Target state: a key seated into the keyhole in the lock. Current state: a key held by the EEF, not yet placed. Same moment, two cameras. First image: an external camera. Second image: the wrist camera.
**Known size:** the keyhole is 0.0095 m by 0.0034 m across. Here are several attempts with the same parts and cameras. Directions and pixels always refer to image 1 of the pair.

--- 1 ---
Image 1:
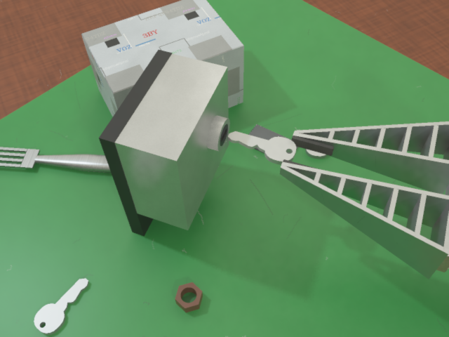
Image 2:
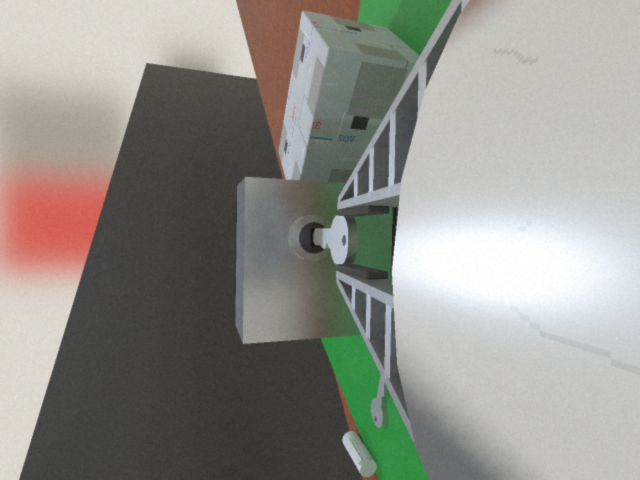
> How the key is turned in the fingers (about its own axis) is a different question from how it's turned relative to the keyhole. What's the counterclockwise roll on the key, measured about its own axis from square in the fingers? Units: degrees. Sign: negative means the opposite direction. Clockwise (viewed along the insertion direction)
0
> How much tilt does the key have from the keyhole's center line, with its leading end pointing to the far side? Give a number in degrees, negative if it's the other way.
0
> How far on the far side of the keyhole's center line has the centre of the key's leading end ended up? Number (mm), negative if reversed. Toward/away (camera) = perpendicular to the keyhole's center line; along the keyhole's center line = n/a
0.0
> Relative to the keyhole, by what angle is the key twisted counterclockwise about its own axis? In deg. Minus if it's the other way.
0
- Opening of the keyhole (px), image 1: (224, 135)

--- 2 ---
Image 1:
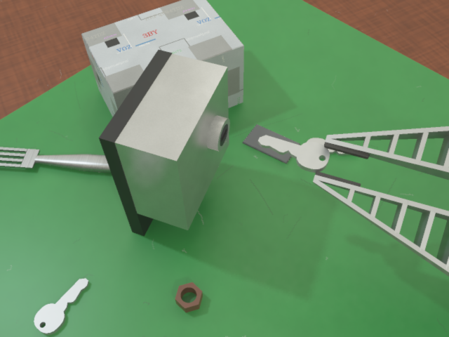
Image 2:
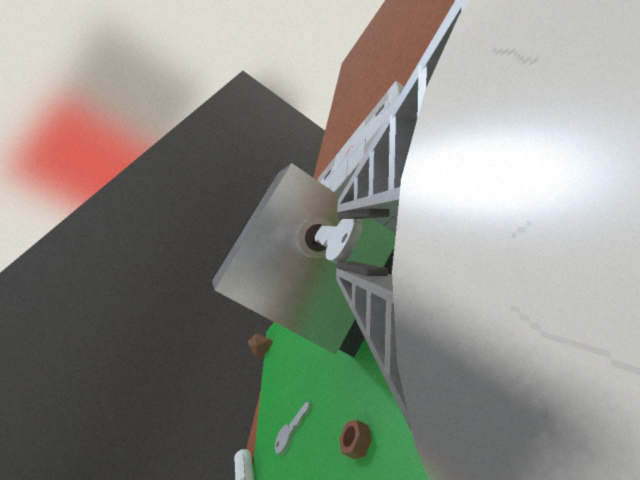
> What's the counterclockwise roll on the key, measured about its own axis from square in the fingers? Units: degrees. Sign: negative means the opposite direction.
-25
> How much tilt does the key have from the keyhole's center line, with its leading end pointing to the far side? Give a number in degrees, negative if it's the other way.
2
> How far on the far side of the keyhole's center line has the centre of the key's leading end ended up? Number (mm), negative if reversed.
-7.0
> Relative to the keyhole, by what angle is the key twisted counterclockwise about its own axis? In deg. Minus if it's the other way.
5
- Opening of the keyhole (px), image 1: (224, 135)

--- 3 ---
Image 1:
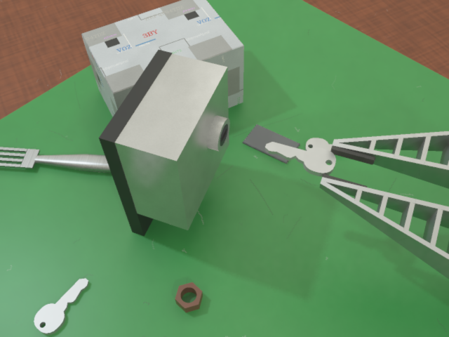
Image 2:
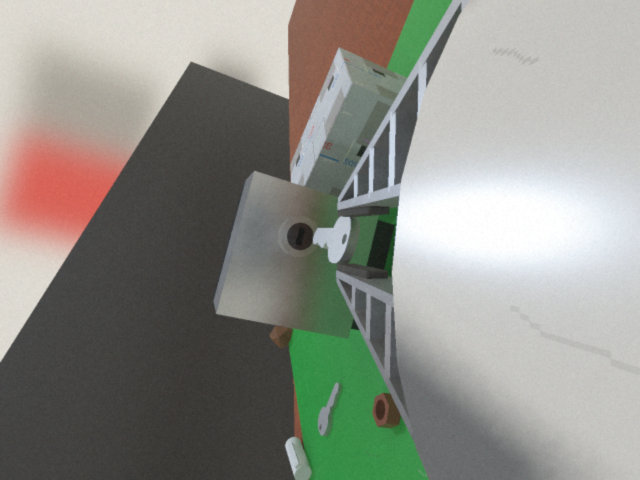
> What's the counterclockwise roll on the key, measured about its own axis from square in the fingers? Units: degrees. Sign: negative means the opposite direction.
-14
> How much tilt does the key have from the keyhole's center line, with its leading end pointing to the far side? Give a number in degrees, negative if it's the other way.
0
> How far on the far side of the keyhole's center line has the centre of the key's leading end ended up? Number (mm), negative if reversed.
-0.1
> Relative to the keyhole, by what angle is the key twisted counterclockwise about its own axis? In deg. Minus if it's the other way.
0
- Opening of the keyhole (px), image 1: (224, 135)
